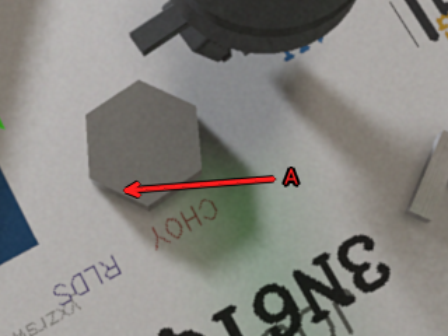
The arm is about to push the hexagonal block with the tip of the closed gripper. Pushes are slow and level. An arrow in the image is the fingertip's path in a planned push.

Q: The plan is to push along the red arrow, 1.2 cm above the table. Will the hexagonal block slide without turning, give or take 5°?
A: No.
